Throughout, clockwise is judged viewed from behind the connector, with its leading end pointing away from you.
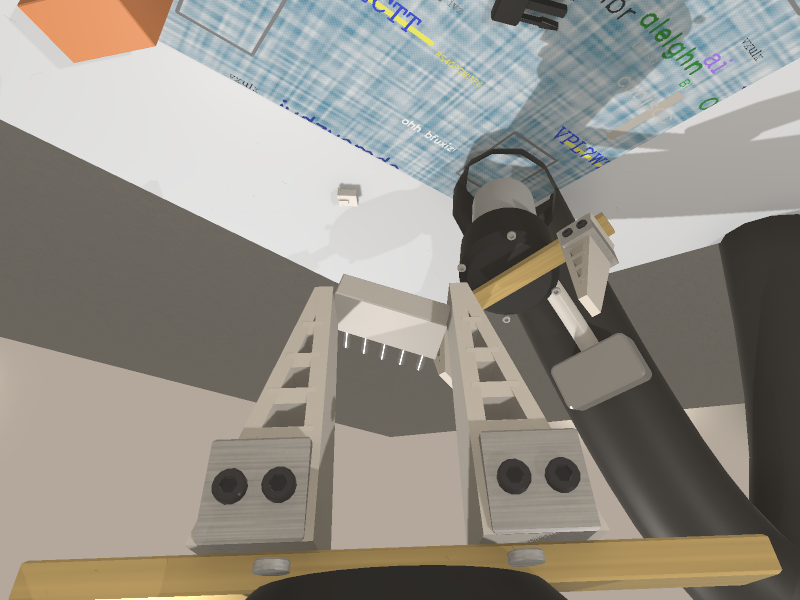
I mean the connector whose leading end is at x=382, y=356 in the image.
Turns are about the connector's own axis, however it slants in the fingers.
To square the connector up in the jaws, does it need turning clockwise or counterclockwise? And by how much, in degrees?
17 degrees counterclockwise
